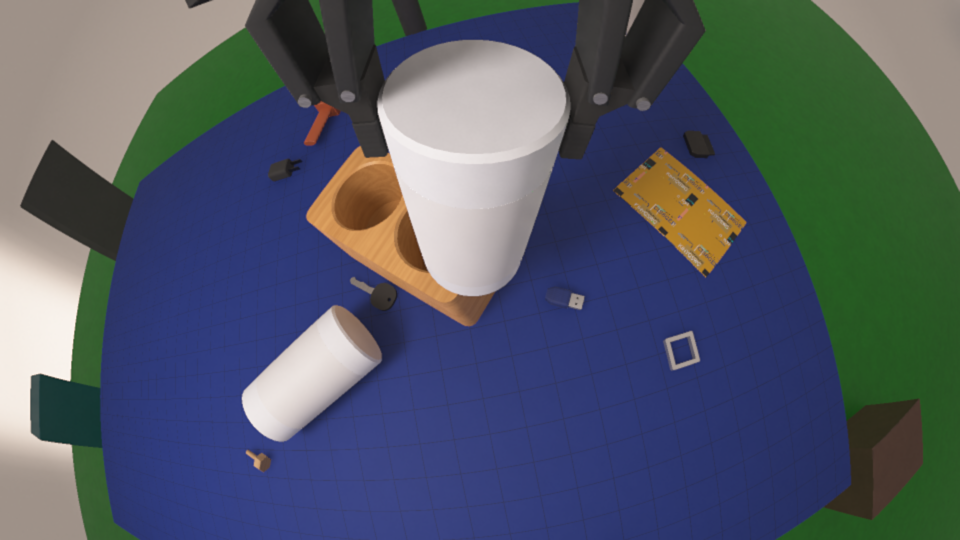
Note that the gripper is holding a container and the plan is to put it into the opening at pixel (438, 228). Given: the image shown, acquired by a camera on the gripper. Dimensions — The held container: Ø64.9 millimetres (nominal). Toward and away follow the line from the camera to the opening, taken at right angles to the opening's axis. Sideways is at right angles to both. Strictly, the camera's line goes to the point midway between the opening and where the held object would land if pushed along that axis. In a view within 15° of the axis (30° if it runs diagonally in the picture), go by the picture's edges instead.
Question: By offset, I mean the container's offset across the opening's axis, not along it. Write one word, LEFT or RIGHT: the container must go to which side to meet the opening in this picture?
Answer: LEFT

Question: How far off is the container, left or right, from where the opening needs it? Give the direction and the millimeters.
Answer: 14.3 mm right

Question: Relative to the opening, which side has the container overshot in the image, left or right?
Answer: Right

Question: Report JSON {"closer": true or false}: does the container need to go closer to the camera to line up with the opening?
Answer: {"closer": false}

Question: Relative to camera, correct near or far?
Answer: Far

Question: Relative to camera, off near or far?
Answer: Near

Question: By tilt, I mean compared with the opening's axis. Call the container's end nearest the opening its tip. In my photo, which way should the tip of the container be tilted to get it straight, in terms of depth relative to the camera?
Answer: Toward the camera

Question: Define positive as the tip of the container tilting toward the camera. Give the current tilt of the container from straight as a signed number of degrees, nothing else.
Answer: -5

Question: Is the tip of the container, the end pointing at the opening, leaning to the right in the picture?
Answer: No

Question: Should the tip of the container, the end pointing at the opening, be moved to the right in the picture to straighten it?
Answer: Yes
